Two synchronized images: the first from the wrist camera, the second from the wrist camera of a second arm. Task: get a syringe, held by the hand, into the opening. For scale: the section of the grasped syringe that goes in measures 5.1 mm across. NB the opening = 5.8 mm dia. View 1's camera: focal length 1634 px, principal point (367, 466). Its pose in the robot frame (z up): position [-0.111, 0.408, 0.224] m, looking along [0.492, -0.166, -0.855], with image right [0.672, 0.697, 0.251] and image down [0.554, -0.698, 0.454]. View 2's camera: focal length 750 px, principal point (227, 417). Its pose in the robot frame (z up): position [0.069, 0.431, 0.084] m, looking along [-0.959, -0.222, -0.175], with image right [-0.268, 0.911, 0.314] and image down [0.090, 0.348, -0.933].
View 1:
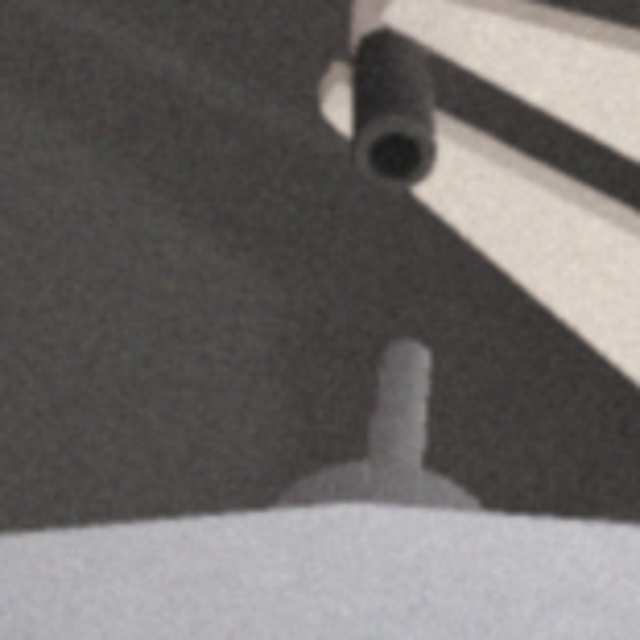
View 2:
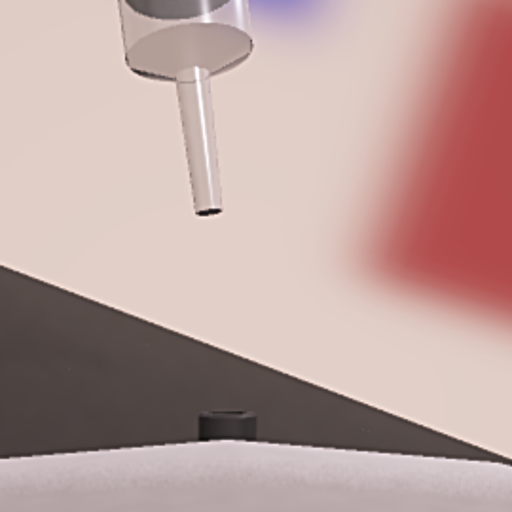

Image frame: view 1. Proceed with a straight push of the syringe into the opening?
No. Swing the syringe's back end 7° to the right and 4° toward the viewer, pivoting on its tip. Shift the syringe 4 mm toward the viewer. Then push it straight in.
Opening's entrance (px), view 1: (394, 156)
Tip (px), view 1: (407, 356)
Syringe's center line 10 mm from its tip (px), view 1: (397, 432)
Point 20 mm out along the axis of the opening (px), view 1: (399, 264)
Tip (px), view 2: (209, 212)
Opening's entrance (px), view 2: (227, 412)
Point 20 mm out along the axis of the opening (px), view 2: (227, 281)
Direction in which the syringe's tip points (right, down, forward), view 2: [0.12, 0.99, 0.04]
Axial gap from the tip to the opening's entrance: 30 mm
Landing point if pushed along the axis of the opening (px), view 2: (209, 414)
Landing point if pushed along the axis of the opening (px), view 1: (399, 185)

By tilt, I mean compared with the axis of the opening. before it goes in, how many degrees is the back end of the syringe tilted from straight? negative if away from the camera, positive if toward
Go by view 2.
-3°

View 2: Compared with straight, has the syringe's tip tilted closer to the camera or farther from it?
Closer to the camera.
